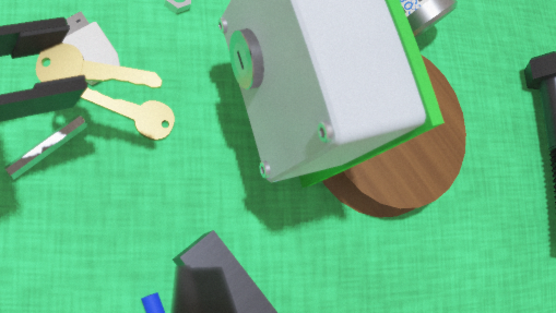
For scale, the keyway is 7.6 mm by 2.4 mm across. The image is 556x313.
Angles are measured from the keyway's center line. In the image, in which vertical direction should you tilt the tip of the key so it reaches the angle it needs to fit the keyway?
Up
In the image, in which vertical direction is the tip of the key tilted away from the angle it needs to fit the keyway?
Down
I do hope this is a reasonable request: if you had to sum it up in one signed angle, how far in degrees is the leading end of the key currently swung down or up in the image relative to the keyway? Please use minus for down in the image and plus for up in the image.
-21°
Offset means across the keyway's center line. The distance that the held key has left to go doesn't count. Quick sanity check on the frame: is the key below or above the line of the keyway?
Below
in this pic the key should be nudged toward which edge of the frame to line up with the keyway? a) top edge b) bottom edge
a
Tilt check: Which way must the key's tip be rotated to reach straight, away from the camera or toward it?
The tip must be rotated 21° away from the camera.
